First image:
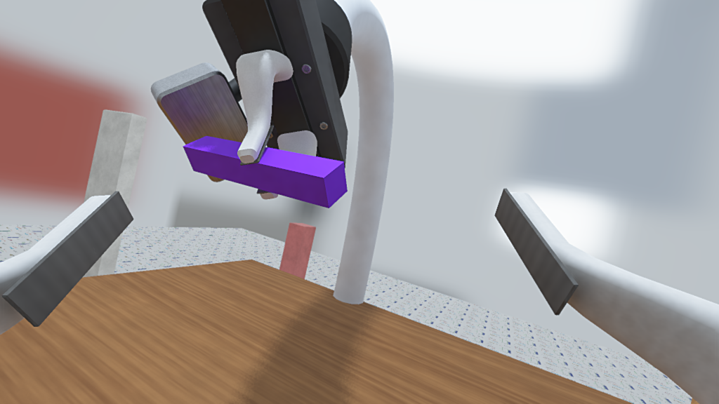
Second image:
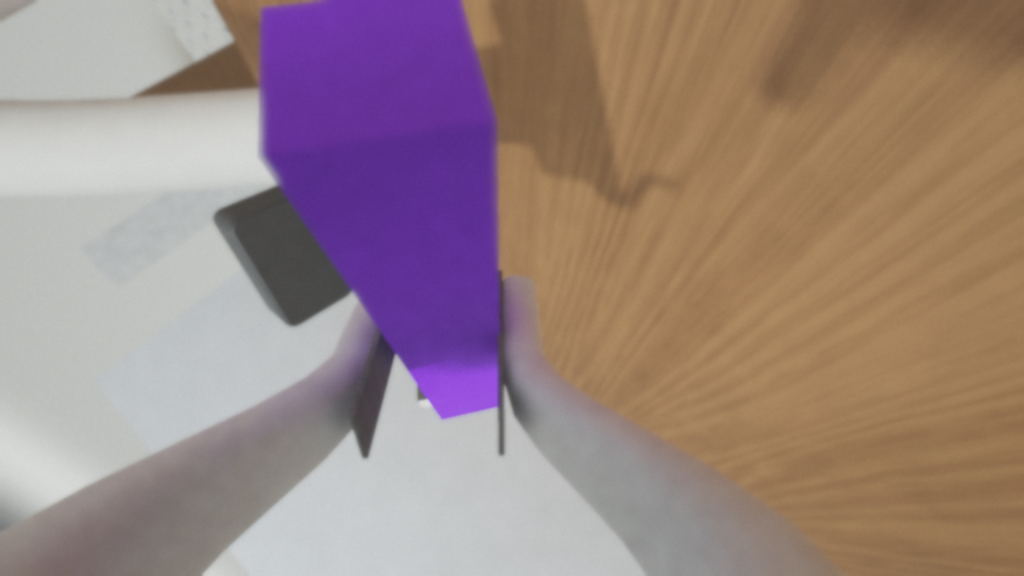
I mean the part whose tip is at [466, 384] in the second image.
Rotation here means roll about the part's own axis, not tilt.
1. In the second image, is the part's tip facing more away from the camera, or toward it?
Away
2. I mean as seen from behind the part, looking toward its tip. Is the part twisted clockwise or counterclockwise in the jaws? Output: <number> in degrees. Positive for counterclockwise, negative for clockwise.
11.8
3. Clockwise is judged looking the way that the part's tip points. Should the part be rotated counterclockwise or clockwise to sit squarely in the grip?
Clockwise
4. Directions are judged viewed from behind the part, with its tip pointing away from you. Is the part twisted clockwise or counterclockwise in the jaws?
Counterclockwise
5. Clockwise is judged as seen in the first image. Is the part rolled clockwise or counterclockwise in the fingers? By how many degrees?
Clockwise, 11.8°
